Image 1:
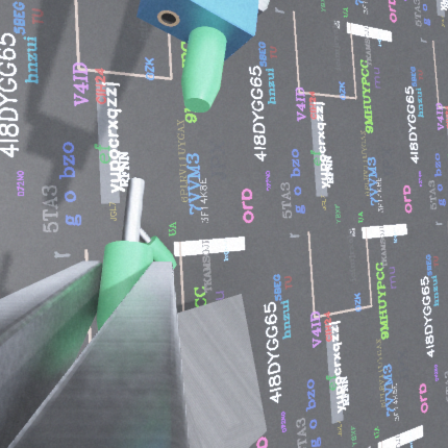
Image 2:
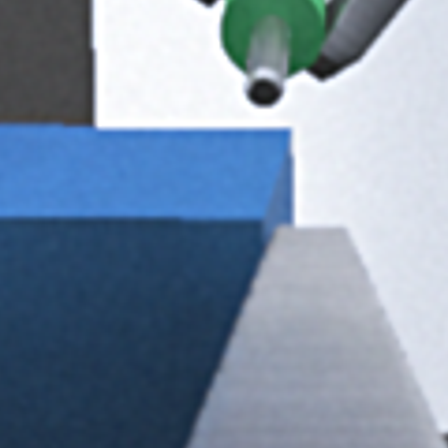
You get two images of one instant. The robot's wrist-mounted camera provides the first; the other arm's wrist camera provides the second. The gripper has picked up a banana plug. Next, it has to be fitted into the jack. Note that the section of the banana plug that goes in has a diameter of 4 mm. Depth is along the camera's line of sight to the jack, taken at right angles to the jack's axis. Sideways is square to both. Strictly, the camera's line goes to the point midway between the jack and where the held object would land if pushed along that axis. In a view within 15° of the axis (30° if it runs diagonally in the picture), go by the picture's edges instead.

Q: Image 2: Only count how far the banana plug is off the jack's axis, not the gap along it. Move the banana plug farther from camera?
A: No

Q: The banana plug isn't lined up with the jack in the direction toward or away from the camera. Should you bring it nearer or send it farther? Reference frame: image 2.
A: Nearer

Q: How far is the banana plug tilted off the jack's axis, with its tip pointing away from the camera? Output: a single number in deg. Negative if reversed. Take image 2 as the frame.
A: 3

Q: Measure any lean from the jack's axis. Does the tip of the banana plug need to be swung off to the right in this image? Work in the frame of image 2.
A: No.

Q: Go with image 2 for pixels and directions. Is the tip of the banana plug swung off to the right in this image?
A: Yes.
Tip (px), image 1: [136, 179]
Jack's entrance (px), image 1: [168, 18]
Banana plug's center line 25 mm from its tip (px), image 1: [126, 279]
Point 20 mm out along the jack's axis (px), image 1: [156, 76]
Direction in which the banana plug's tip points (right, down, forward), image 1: [0.01, -0.89, 0.46]
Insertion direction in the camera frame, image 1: [0.10, -0.90, 0.43]
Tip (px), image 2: [263, 91]
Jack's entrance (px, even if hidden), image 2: [192, 270]
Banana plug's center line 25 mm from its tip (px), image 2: [273, 11]
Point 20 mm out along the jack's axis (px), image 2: [229, 181]
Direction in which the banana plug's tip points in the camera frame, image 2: [0.04, 0.24, -0.97]
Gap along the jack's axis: 50.0 mm
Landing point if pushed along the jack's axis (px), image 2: [185, 282]
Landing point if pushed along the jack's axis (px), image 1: [168, 21]

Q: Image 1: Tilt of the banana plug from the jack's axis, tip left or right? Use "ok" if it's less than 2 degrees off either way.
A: Left

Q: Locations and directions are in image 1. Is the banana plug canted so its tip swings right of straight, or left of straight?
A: Left
